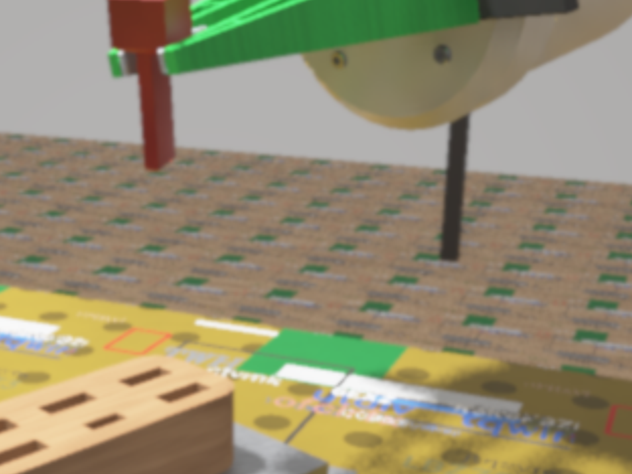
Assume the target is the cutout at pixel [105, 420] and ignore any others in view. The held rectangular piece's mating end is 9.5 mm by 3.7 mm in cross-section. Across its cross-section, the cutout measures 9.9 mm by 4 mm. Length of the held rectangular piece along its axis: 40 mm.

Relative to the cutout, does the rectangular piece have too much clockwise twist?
No.

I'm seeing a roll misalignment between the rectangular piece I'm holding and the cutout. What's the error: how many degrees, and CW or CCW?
23.0° CCW

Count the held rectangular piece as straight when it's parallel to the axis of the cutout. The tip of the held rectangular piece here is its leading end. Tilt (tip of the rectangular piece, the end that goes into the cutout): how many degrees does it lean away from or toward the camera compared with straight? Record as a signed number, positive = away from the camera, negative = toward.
8.8°

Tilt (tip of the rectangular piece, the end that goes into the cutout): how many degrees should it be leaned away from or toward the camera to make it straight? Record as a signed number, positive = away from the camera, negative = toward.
-8.8°

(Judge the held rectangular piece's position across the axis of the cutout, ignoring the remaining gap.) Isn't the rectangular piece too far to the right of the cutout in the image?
Yes

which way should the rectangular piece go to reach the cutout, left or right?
left

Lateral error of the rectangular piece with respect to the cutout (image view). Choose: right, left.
Right

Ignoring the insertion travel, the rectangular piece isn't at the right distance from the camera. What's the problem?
It's too far from the camera.

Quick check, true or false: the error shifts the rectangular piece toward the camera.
False

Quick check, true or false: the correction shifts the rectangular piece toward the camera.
True

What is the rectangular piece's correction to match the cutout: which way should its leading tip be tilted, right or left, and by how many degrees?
Left, 3.2 degrees

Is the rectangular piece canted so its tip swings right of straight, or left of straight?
Right

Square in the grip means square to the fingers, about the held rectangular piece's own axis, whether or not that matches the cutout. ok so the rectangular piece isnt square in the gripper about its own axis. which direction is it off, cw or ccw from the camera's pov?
ccw

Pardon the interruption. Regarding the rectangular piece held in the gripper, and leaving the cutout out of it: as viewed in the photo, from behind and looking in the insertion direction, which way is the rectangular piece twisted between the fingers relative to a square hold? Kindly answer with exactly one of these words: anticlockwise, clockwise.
anticlockwise
